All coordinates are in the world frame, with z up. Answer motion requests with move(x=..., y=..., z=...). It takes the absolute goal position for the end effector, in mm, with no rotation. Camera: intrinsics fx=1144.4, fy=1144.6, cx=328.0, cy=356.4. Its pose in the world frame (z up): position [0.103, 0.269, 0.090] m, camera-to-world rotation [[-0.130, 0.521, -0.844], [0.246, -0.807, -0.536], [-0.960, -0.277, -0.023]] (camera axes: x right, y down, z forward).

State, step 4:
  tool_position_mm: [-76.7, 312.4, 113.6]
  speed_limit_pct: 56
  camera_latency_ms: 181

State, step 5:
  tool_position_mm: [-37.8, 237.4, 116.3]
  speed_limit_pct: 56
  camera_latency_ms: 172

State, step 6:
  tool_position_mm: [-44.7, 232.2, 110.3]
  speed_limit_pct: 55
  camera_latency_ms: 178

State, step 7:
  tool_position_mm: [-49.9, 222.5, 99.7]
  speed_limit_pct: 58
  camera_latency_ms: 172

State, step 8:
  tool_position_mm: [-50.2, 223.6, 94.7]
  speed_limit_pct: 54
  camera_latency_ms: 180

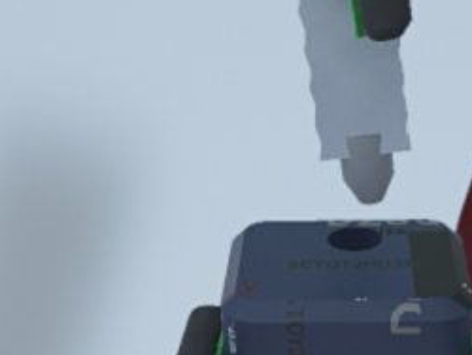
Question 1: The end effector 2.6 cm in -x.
move(x=-76.2, y=223.6, z=94.7)
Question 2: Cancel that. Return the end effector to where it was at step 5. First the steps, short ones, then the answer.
Now at [-50.2, 223.6, 94.7]
Move by [12.4, 13.8, 21.6]
x: -50.2 + 12.4 = -37.8
y: 223.6 + 13.8 = 237.4
z: 94.7 + 21.6 = 116.3
So: move(x=-37.8, y=237.4, z=116.3)
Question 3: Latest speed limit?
54%
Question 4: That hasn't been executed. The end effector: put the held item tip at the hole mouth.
move(x=-50.4, y=216.5, z=95.3)
